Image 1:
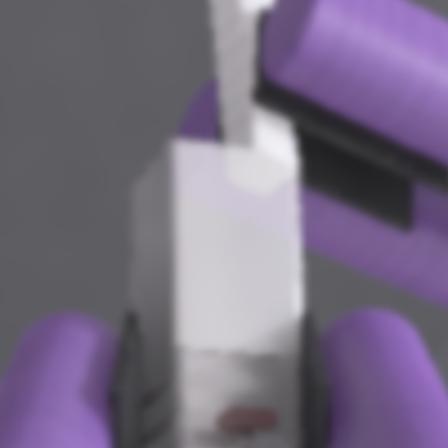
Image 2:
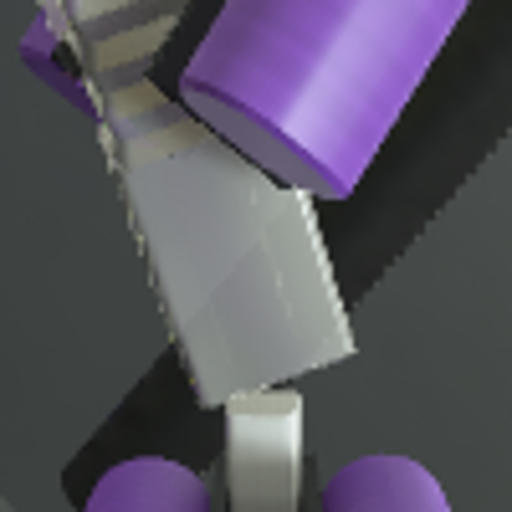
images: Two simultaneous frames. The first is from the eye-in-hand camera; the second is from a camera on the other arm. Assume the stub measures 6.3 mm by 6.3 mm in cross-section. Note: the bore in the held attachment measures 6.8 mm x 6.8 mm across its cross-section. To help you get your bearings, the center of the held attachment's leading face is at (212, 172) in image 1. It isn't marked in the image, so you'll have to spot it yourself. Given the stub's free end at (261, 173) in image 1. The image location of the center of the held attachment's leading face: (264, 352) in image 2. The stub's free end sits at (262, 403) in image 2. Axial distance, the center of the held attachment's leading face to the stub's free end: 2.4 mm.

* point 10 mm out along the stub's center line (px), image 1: (269, 242)
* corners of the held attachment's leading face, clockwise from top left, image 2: (176, 350), (320, 296), (358, 354), (202, 412)
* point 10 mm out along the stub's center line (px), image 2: (259, 297)
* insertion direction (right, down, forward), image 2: [0.03, 0.89, 0.45]
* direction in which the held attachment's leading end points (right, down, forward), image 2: [0.29, 0.80, 0.52]
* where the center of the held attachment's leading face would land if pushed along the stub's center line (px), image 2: (264, 376)
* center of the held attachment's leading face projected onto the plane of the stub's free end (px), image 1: (211, 155)

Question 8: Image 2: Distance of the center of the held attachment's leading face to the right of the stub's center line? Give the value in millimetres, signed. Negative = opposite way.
+0.3

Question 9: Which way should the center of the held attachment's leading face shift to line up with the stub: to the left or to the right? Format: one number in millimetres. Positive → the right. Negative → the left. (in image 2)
-0.3

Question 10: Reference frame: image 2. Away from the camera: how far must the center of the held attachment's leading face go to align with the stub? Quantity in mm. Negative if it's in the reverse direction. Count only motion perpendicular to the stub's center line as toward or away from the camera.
-6.8

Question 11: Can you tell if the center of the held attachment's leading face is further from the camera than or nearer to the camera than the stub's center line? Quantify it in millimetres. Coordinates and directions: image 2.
6.8 mm further

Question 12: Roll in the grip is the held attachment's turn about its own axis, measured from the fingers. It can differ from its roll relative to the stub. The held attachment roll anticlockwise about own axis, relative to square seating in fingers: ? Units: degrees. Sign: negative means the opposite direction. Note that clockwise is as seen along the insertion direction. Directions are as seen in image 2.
-19.6

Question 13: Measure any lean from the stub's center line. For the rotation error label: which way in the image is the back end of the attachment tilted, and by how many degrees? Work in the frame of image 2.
Left, 15.3°

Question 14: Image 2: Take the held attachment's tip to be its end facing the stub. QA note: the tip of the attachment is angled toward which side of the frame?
Right

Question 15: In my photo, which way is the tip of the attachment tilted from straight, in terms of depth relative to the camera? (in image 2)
Away from the camera

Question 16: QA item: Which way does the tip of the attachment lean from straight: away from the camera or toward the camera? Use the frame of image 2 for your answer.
The tip leans 6.0° away from the camera.

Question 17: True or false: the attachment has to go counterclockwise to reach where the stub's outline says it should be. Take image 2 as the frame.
False.

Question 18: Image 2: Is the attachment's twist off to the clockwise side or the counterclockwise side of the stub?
counterclockwise

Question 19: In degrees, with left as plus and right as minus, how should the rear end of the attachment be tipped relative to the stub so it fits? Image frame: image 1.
-3.5°

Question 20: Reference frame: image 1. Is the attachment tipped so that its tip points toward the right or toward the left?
Its tip points toward the right.
